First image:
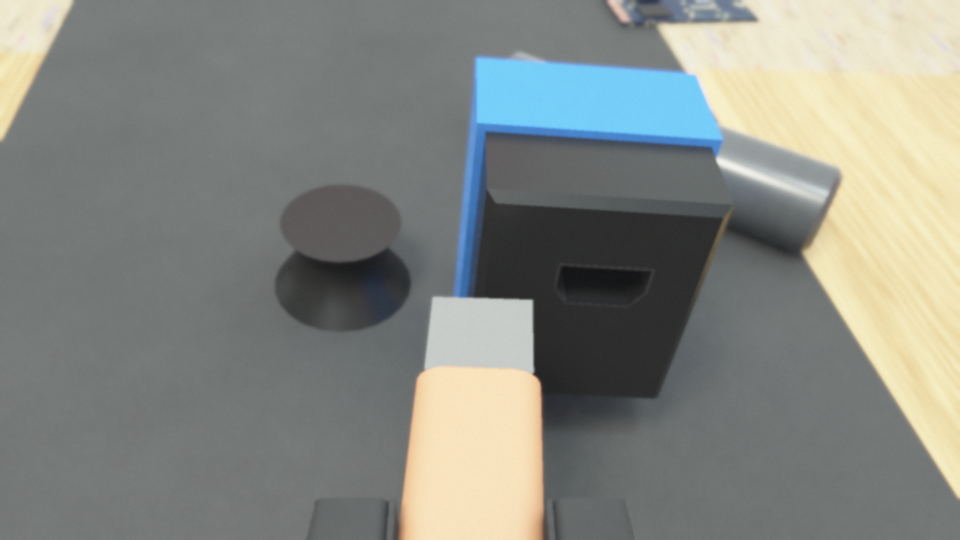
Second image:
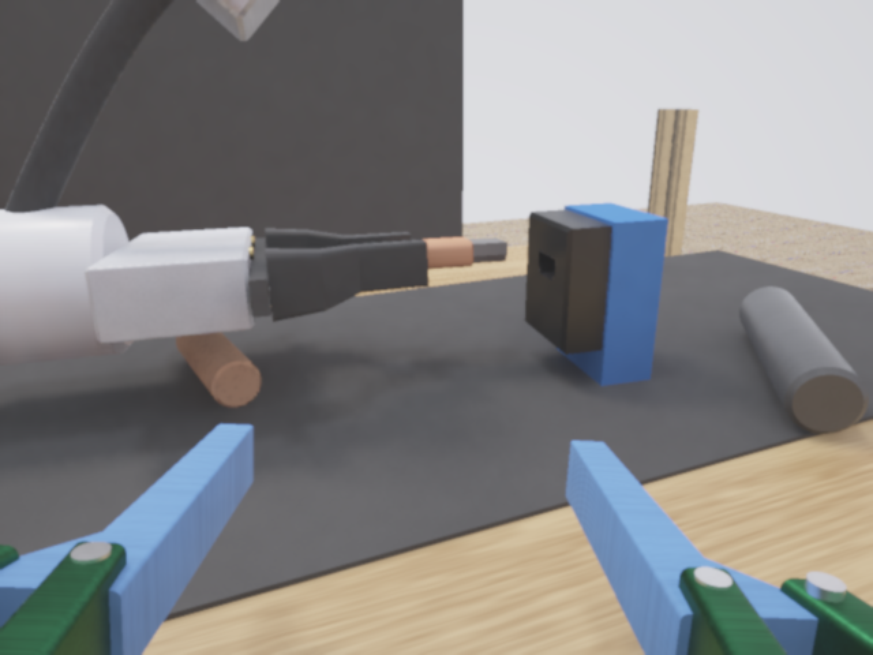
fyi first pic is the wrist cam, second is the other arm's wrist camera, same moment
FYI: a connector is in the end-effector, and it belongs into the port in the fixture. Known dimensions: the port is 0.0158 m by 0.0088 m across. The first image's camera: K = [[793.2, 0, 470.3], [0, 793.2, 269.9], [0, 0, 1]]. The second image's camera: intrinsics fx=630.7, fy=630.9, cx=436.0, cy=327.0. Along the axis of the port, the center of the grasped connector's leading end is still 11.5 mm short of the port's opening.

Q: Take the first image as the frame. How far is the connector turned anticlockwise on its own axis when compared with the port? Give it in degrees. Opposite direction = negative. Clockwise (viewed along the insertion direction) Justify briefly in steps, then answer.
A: Across its tip, its midline runs from (433, 314) to (530, 318)
Matched to the port, that would run from (433, 312) to (530, 320)
So it's rolled about 5° anticlockwise
So: 5
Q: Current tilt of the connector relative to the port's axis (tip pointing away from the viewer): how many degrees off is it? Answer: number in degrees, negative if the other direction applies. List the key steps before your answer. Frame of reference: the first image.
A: If it were straight, the connector would be seen about 47° from end-on
It's seen about 46° from end-on
Its tail end leans 47 - 46 = 1° toward the viewer, so its tip points away from the viewer
So: 1
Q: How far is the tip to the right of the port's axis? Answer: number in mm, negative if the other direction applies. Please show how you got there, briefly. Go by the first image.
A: Tip at (482, 316), port at (601, 286)
Gap along the axis ≈ 11.5 mm
Pushed straight in, it lands at (481, 267)
Its miss has a component of 117.7 px to the left
Scale that way ≈ 5.79 px/mm
Offset = 117.7 / 5.79 = 20.3 mm
So: -20.3
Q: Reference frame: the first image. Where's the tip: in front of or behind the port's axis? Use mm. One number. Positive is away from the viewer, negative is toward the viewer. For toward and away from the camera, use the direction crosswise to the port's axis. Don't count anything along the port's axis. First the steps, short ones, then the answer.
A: The first image: tip at (482, 316), port at (601, 286)
The second image: tip at (501, 249), port at (546, 265)
Let g be the gap along the axis, d the offset away from the first image's camera, and s the offset to the right in the first image
s ≈ -20.3 mm
In the first image it looks 1.6 mm out along the axis: 0.71 g + 0.7 d + 0.07 s = 1.6
In the second image it looks -8.6 mm across the axis (down is positive): 1.0 d + 0.06 s = -8.6
Solving: g = 11.5 mm, d = -7.4 mm
So: -7.4
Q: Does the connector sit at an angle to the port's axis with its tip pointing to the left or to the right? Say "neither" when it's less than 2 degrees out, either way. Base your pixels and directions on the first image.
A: right
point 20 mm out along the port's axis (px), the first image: (616, 375)
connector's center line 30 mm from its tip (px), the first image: (474, 479)
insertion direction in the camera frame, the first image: [0.00, -0.69, 0.73]
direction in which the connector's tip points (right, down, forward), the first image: [0.05, -0.68, 0.73]
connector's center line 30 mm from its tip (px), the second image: (434, 253)
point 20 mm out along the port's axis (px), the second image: (500, 269)
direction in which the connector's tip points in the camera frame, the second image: [0.98, -0.08, 0.20]
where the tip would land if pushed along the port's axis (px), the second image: (526, 247)
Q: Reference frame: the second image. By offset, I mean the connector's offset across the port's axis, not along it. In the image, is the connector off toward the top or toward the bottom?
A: Top
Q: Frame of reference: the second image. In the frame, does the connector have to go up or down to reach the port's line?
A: It has to go down in the frame.
